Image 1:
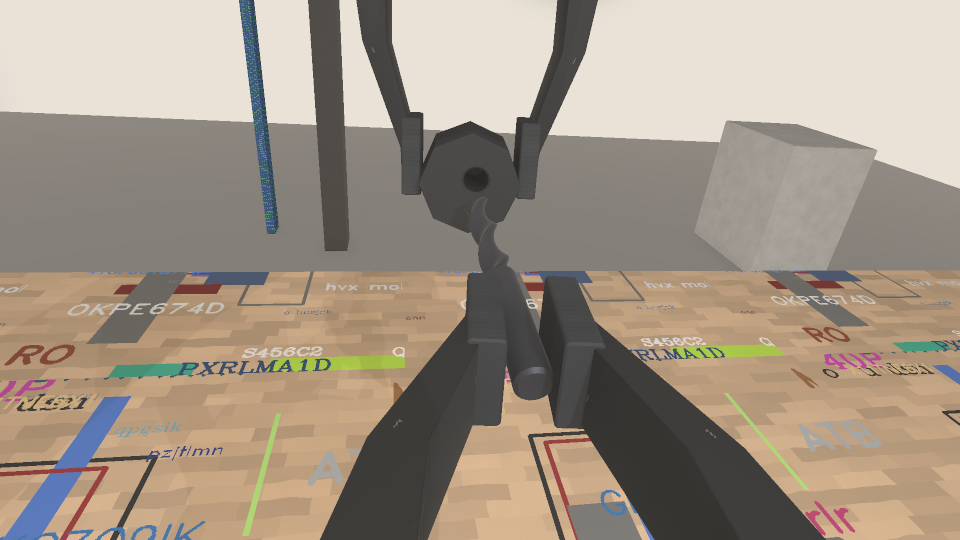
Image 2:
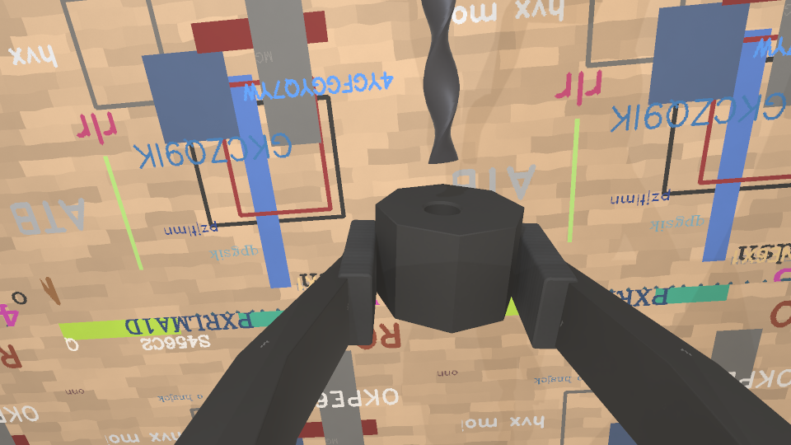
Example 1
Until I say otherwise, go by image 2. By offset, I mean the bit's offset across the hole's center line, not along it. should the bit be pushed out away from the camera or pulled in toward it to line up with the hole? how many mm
pulled in toward the camera, 6.1 mm

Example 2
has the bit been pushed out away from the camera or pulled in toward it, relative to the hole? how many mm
pushed out away from the camera, 6.1 mm

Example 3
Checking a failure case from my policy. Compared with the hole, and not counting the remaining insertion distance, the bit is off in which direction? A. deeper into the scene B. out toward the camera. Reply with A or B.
A

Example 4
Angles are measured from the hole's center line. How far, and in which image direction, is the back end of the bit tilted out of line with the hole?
5° to the left

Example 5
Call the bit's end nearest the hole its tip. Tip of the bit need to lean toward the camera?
No
